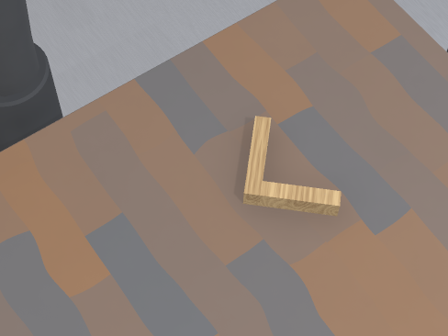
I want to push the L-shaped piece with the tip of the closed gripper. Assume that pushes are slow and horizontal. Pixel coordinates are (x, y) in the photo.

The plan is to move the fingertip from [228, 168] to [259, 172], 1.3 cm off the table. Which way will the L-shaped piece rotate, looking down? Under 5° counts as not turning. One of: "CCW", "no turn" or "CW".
no turn
